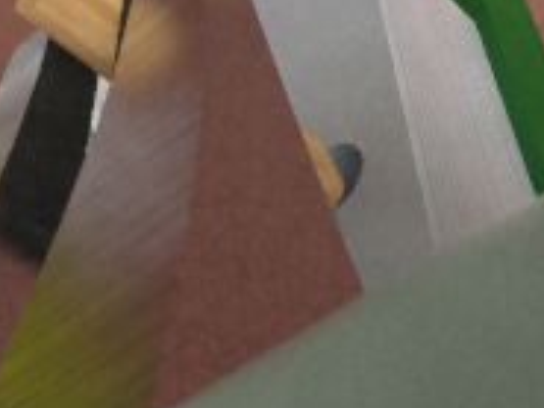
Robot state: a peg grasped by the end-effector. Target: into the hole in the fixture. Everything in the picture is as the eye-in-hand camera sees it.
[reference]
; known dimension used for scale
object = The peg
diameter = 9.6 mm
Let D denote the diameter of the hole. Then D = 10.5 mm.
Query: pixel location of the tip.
[323, 196]

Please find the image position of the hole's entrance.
[328, 180]

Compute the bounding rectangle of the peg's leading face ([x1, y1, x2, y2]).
[302, 173, 343, 220]

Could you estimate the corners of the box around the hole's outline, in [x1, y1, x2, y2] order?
[294, 143, 362, 219]

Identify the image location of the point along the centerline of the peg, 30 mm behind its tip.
[138, 46]

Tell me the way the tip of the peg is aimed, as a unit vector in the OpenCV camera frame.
[0.69, 0.60, 0.41]

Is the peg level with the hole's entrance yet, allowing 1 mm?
Yes

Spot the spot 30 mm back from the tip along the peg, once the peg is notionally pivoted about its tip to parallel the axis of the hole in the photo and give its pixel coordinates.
[138, 46]

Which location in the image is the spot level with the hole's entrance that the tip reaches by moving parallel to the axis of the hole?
[323, 197]

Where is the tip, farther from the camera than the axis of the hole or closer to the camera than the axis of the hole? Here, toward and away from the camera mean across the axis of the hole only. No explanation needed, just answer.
Closer

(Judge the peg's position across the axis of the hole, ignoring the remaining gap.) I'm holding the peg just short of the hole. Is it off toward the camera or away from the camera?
It's off toward the camera.

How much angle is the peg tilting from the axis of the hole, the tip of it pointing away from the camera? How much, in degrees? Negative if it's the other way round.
0

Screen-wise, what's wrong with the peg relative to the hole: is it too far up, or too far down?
It's too far down on the screen.

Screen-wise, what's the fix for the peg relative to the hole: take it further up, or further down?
Take it further up on the screen.
